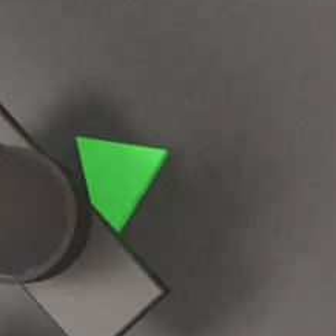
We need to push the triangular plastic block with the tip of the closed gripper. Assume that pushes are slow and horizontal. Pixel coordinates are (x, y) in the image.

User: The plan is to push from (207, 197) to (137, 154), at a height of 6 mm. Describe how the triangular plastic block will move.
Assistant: It slides, and turns counterclockwise by about 35° (seen from above).
